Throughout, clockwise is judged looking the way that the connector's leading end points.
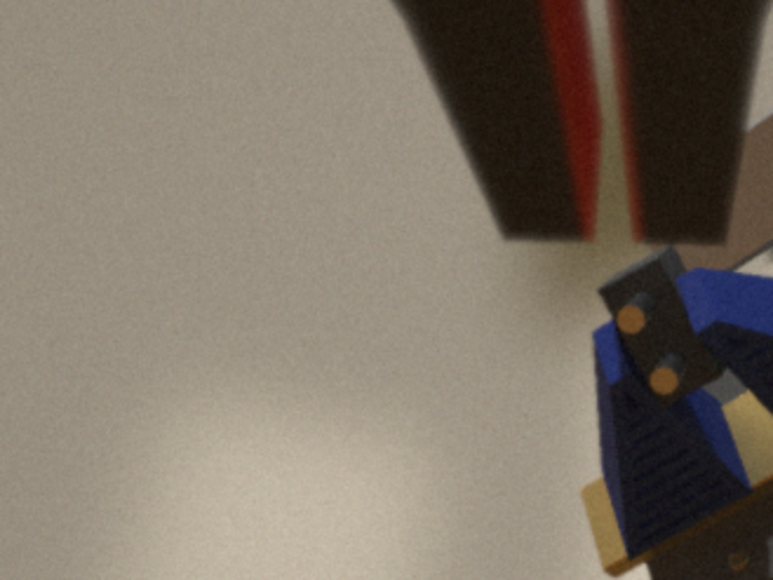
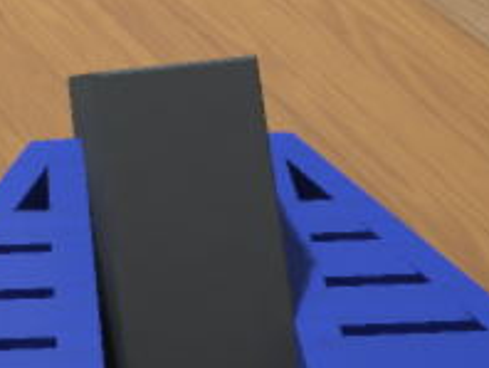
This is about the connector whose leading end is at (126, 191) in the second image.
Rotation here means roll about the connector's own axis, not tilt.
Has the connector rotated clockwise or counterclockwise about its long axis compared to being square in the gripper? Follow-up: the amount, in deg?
4 deg counterclockwise
